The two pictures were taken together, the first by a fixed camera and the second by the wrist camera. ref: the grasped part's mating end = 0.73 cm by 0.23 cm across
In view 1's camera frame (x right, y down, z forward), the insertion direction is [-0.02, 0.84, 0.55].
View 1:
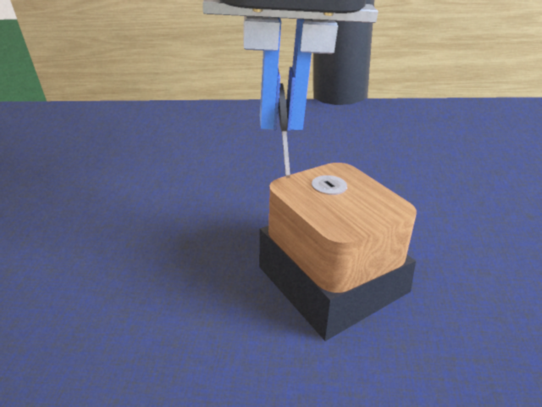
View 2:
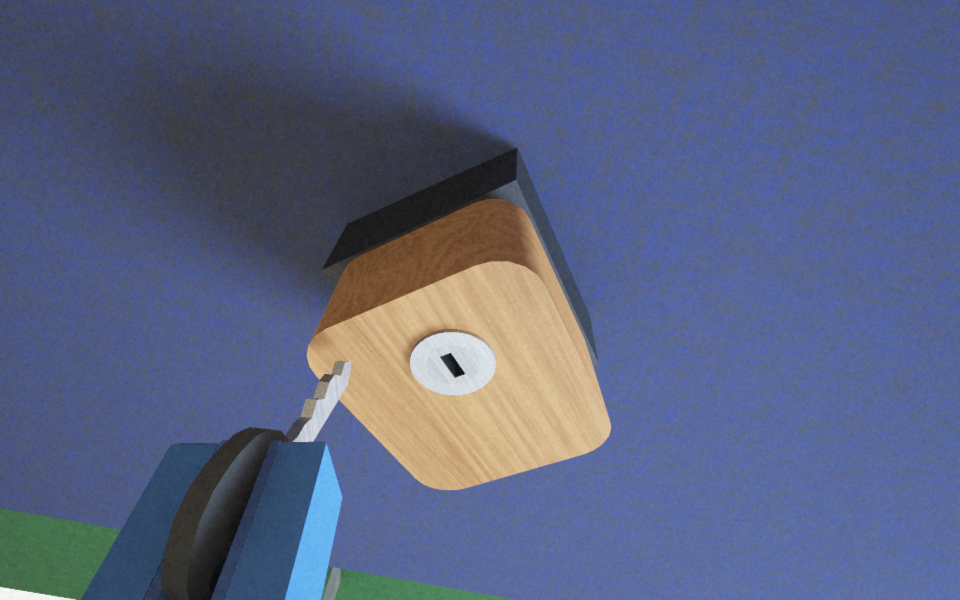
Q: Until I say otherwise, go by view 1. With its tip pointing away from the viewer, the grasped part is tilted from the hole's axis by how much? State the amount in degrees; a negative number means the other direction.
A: -8.3

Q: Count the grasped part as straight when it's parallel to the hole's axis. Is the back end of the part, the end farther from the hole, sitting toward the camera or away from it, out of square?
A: Away from it

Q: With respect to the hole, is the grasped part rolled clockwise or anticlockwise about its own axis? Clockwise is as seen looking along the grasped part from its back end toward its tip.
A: Clockwise

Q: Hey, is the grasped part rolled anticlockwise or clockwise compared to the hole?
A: Clockwise

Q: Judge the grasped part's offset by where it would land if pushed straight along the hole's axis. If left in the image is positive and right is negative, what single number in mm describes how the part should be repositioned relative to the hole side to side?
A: -25.5 mm

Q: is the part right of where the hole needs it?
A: no
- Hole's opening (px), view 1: [329, 184]
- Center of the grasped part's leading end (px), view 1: [287, 177]
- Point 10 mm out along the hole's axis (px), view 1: [330, 169]
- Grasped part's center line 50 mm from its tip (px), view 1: [280, 95]
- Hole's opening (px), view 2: [452, 365]
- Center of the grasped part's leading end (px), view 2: [346, 364]
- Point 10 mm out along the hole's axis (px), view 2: [451, 395]
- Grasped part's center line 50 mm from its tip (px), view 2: [212, 567]
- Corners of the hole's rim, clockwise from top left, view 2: [439, 356], [450, 352], [465, 373], [454, 377]
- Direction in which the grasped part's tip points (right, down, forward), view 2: [0.10, -0.43, 0.90]
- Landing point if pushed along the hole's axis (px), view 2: [349, 355]
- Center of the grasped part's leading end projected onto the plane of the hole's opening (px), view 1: [287, 182]
